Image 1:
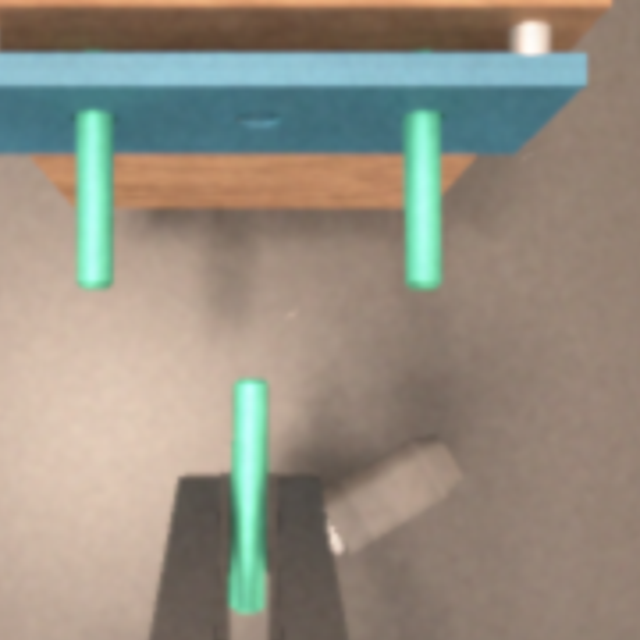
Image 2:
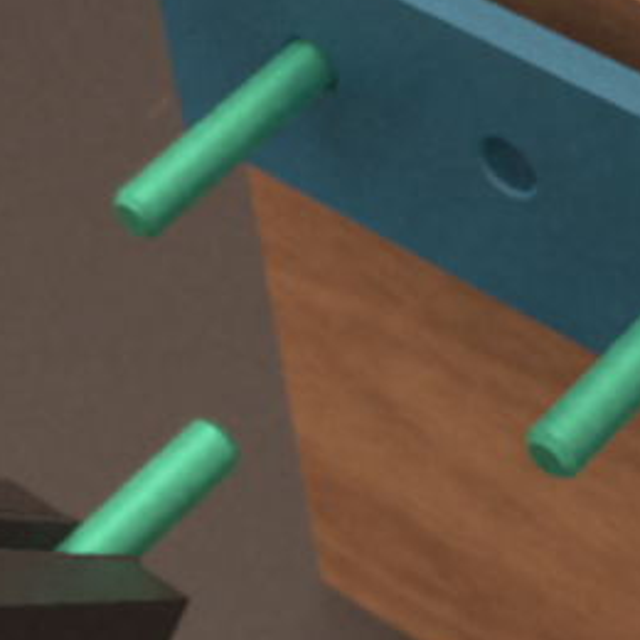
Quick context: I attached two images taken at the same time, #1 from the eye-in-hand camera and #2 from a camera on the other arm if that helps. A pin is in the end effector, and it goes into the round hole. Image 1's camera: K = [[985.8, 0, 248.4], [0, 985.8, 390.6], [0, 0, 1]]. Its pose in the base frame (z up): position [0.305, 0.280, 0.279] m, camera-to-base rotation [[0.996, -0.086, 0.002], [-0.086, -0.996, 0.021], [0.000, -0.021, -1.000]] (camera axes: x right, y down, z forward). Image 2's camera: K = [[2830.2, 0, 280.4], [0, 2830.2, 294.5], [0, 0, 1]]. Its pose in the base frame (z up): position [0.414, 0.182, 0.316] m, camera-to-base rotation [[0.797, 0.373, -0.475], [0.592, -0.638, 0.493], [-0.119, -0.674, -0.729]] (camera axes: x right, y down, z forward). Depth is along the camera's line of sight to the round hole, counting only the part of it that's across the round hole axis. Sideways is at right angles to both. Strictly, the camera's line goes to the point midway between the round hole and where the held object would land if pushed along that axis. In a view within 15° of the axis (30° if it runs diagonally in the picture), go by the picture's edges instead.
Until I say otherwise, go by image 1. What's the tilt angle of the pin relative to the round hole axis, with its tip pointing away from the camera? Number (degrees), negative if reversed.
-1.3
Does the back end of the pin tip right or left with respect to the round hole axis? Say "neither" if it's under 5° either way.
neither
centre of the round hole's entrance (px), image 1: (259,119)
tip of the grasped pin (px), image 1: (251,378)
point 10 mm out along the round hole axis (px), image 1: (259,191)
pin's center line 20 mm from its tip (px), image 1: (248,521)
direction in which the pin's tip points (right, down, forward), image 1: [0.02, -1.00, 0.00]
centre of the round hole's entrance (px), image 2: (506,167)
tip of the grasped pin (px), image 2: (221,438)
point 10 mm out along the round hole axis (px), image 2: (432,236)
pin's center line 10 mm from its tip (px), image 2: (135,518)
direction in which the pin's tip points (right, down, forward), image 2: [0.67, -0.61, 0.42]
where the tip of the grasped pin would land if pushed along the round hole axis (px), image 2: (497,179)
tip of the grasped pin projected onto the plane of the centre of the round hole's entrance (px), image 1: (251,123)
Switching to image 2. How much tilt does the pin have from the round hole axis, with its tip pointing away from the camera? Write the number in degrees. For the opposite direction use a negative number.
-1.7
